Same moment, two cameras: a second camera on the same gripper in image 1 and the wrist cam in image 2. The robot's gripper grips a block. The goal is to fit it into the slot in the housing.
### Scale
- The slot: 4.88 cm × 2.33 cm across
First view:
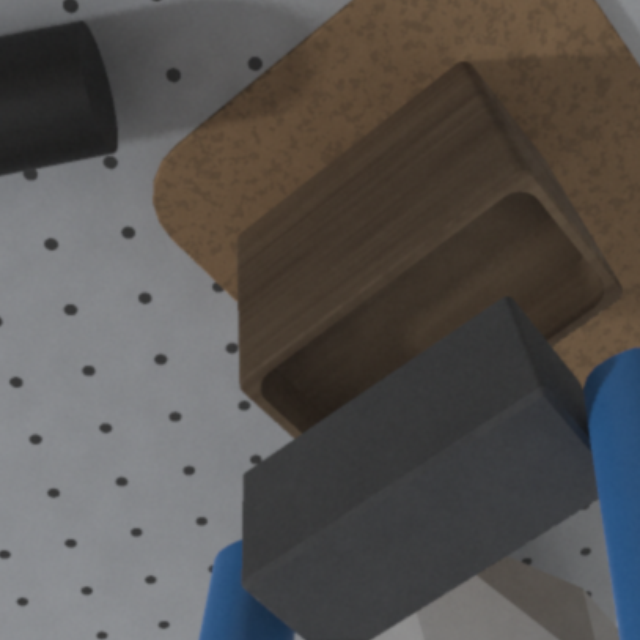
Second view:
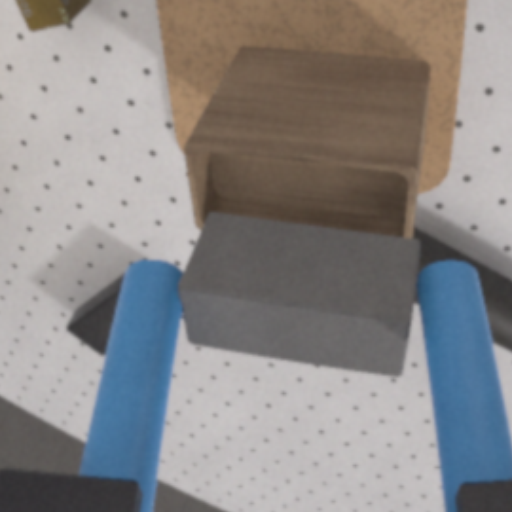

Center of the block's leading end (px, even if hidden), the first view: (410, 427)
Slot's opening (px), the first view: (432, 340)
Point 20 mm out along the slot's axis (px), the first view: (456, 422)
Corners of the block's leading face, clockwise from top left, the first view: (247, 473), (505, 297), (574, 382), (324, 544)
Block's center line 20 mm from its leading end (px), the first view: (430, 527)
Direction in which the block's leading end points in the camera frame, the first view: [-0.12, -0.50, 0.86]
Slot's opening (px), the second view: (298, 202)
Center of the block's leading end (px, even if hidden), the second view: (312, 254)
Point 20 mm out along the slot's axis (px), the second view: (277, 264)
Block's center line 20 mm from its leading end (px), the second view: (293, 328)
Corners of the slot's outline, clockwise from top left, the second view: (189, 149), (409, 173), (402, 252), (201, 227)
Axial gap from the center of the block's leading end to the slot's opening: 15.5 mm
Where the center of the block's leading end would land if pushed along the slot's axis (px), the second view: (326, 207)
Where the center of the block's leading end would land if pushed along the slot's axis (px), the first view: (395, 364)
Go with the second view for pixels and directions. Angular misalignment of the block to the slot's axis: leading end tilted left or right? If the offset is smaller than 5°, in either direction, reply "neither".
neither
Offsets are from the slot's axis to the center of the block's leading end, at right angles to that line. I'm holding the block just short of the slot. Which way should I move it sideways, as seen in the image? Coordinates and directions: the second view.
Left.
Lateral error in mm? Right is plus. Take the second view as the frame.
6.4 mm
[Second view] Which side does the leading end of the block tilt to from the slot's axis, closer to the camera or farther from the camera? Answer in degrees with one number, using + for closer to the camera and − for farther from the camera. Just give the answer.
1
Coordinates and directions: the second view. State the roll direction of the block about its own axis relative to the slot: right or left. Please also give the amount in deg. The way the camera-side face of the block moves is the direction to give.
Right, 1°
